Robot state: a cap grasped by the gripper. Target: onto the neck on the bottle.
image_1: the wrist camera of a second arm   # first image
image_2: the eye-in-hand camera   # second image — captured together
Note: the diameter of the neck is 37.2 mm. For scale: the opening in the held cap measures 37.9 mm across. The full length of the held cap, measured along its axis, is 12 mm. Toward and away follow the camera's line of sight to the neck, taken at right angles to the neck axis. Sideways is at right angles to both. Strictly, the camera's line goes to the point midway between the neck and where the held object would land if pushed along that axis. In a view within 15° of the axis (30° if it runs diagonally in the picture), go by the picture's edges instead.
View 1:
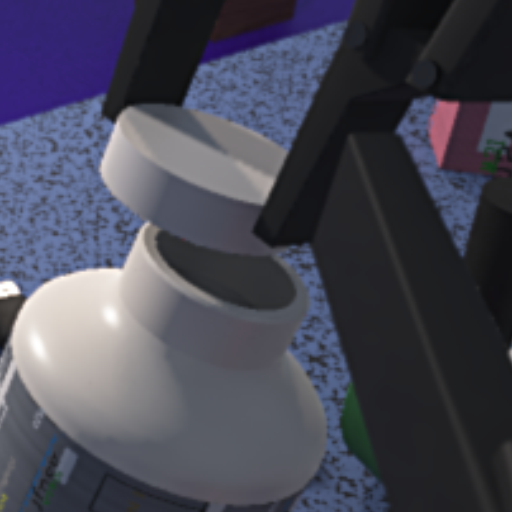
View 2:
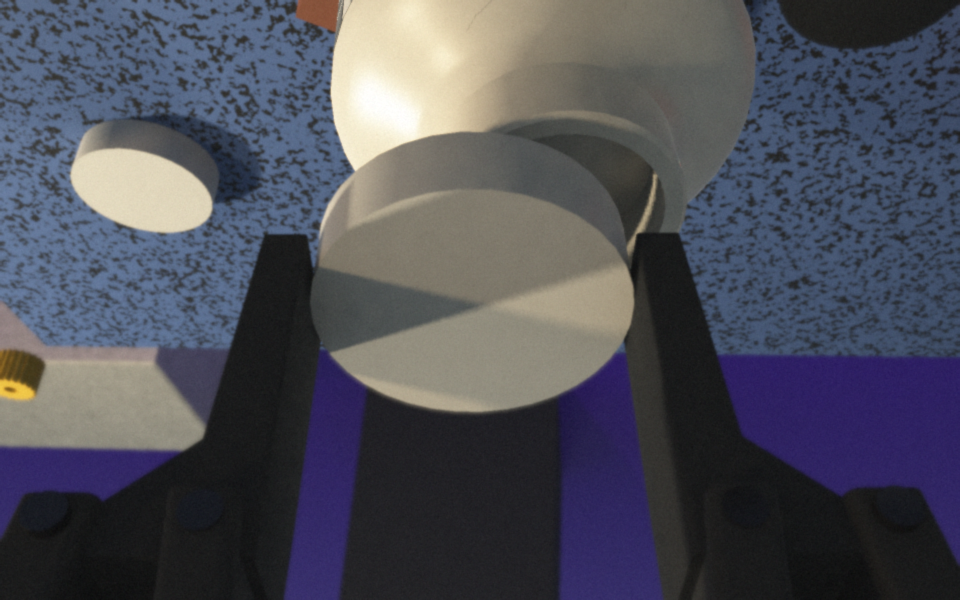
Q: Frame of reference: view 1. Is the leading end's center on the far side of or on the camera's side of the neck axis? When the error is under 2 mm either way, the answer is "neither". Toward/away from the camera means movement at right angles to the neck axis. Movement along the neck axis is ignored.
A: Far side
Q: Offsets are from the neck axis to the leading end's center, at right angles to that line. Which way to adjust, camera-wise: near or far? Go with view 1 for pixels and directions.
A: Near.
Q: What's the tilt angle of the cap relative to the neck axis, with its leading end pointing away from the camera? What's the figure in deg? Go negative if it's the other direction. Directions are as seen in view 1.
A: -1.2
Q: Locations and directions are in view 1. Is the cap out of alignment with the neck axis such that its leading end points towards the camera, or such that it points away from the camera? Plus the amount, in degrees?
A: 1.2° towards
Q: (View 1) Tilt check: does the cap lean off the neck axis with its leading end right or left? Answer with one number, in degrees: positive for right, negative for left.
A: 1.7
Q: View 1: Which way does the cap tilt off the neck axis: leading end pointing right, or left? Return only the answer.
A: Right
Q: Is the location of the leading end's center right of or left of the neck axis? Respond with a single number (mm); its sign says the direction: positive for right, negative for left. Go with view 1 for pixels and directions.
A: -10.7
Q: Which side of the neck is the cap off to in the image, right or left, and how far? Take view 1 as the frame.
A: Left, 10.7 mm
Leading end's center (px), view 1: (197, 200)
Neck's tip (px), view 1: (225, 264)
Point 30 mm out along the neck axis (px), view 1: (288, 138)
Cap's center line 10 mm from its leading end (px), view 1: (215, 158)
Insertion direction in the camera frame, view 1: [-0.29, 0.83, 0.48]
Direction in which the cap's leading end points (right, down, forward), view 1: [-0.27, 0.85, 0.46]
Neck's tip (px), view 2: (561, 218)
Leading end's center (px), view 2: (472, 253)
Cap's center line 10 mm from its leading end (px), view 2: (472, 305)
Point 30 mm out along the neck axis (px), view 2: (585, 377)
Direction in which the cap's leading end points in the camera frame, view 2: [-0.01, -0.72, 0.69]
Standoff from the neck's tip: 7.0 mm
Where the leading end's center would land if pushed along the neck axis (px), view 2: (470, 221)
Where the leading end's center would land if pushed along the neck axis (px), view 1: (184, 227)
